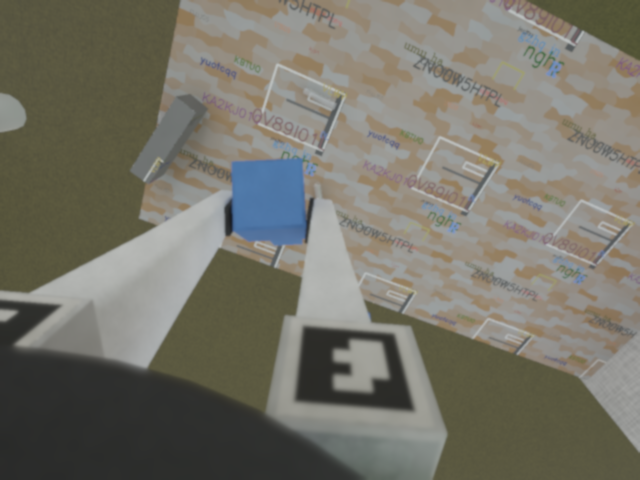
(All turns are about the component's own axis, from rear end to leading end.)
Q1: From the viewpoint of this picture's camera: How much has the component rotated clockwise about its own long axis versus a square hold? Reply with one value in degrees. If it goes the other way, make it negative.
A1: -8
